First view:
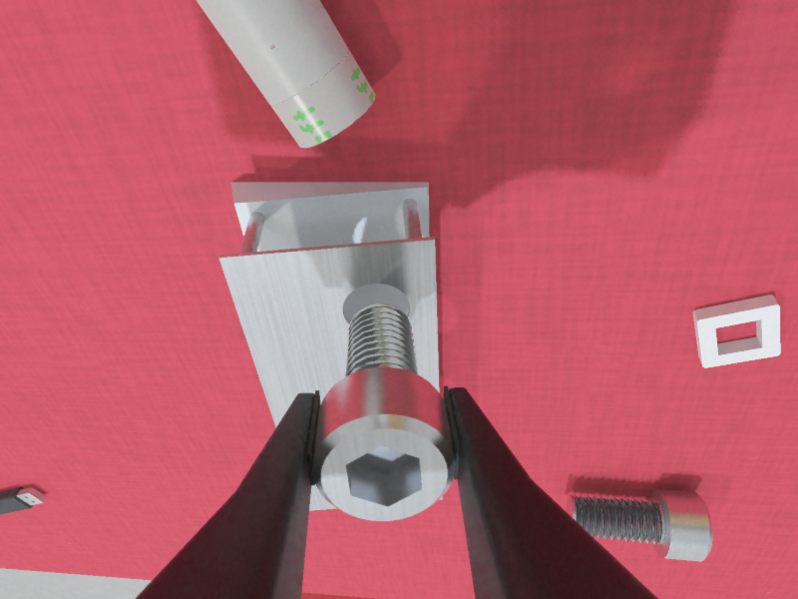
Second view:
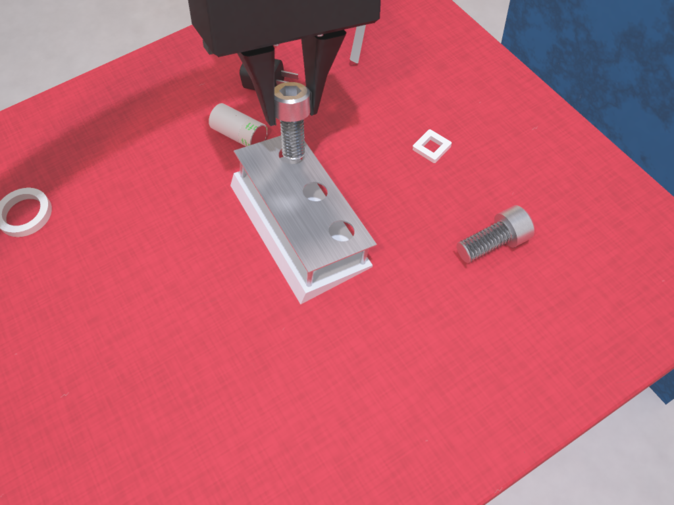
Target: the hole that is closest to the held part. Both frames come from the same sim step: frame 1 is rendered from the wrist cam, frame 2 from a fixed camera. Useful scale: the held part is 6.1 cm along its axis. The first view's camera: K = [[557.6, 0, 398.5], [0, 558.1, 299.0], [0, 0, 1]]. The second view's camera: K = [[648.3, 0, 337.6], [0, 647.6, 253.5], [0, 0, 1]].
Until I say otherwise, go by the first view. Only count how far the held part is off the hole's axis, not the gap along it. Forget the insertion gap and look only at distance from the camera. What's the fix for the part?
Move it toward the camera.
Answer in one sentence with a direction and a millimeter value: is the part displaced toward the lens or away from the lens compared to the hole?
It is displaced 3.5 mm away from the lens.
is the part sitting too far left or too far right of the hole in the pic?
too far right
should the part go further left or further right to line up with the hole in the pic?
further left
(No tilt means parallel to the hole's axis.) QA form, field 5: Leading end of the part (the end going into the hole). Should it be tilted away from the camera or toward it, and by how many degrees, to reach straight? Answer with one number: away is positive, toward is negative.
-12°
